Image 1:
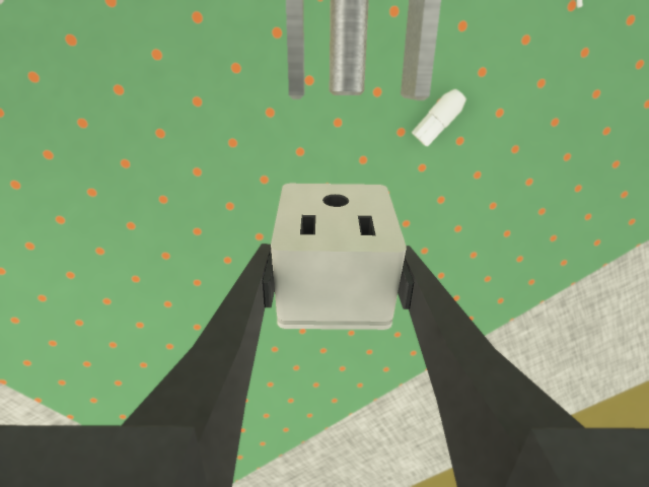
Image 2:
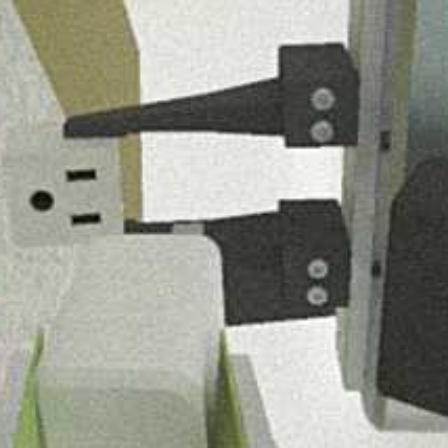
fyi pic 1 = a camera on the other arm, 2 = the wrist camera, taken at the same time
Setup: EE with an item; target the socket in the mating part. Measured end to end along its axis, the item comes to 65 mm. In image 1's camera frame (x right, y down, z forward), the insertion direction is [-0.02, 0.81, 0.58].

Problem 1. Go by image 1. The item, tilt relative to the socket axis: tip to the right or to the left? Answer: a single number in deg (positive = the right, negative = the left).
1.2
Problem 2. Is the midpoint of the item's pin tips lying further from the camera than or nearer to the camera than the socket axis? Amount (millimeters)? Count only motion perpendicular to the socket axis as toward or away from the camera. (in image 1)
24.7 mm nearer
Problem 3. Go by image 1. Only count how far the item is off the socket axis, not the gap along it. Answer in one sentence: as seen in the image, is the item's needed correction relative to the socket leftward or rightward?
Its needed correction is leftward.
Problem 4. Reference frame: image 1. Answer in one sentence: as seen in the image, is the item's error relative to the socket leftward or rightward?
Its error is rightward.
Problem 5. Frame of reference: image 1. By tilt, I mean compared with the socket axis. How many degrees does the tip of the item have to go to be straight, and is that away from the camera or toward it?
11.2°, away from the camera
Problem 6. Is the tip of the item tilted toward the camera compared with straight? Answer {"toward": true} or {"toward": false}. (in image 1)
{"toward": true}
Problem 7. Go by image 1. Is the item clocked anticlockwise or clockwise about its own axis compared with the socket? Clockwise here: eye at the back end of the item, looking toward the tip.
Anticlockwise
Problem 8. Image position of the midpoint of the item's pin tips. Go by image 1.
[351, 96]
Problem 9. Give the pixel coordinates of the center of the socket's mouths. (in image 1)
[336, 212]
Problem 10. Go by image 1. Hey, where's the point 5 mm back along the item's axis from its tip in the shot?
[352, 50]
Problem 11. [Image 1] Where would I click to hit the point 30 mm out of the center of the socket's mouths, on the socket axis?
[343, 69]
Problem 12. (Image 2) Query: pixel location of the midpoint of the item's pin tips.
[168, 250]
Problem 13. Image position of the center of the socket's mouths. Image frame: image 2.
[64, 199]
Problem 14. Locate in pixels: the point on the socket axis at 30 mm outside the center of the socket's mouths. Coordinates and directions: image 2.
[59, 256]
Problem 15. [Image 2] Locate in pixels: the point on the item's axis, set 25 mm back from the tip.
[153, 313]
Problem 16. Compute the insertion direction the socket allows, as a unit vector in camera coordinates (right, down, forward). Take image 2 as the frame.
[-0.01, -0.43, 0.90]
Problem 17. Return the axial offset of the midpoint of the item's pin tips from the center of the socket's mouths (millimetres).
31.1
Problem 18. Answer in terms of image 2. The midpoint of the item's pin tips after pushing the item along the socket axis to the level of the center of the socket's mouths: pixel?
[158, 192]
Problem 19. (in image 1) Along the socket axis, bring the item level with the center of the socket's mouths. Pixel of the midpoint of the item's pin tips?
[339, 286]
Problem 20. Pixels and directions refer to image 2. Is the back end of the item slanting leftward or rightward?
It slants leftward.
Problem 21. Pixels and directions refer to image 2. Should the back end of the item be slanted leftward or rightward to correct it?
It should be slanted rightward.
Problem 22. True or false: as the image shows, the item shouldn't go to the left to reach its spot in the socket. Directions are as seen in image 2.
False
